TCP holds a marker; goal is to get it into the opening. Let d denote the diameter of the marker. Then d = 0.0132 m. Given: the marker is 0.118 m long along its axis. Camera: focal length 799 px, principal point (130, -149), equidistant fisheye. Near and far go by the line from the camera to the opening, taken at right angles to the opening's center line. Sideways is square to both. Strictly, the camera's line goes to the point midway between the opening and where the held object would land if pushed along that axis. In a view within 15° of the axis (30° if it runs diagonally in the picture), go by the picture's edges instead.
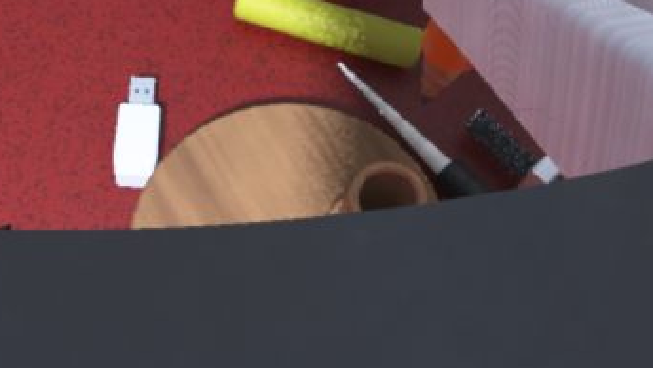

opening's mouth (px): (388, 197)
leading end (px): (423, 102)
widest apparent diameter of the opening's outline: 59 px
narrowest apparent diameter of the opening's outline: 54 px
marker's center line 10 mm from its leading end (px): (436, 77)
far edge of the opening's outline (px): (402, 173)
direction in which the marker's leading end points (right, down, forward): [0.00, 0.77, 0.64]
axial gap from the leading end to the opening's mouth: 38.5 mm
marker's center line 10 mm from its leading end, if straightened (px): (435, 80)
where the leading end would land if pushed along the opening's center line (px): (387, 171)
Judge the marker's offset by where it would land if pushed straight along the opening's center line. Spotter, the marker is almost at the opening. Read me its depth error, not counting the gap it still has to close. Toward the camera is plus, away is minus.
-6.6 mm
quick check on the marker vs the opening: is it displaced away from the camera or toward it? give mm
away from the camera, 6.6 mm
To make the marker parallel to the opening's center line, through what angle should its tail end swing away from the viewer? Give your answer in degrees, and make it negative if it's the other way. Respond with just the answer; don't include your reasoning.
-4
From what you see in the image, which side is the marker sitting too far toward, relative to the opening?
The left
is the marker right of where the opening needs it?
no
